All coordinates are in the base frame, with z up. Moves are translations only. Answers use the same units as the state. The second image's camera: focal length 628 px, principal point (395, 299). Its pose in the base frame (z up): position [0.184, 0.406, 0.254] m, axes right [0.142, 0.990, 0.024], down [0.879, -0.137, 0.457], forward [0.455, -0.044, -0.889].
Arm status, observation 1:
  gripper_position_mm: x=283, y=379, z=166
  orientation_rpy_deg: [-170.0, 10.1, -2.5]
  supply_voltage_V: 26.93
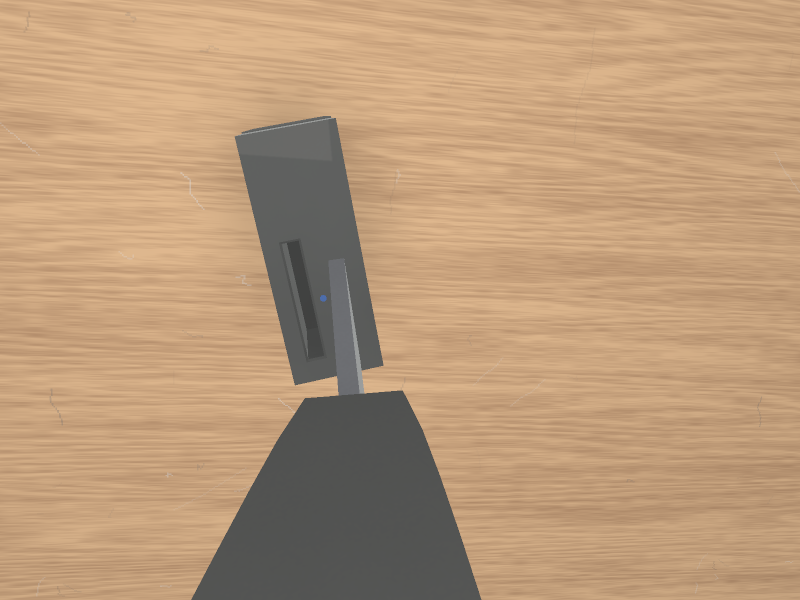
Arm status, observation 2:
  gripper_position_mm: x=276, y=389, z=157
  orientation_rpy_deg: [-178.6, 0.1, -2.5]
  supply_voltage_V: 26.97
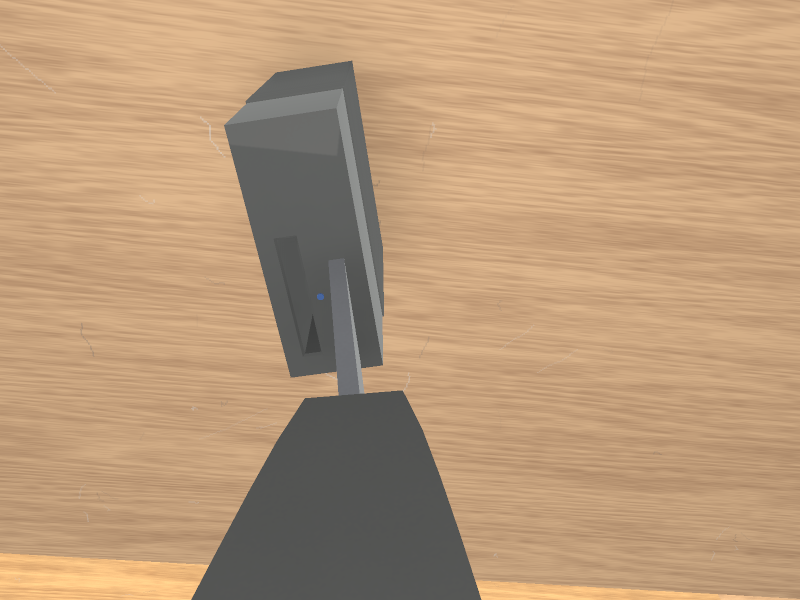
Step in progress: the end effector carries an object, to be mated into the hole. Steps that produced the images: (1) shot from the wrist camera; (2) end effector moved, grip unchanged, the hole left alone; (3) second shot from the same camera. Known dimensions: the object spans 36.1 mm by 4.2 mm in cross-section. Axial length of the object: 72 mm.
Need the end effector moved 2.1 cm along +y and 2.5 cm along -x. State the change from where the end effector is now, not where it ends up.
x=-25, y=21, z=0
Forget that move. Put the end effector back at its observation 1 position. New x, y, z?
x=283, y=379, z=166
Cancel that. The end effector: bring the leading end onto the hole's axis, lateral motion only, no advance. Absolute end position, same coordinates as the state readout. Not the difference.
x=271, y=377, z=157
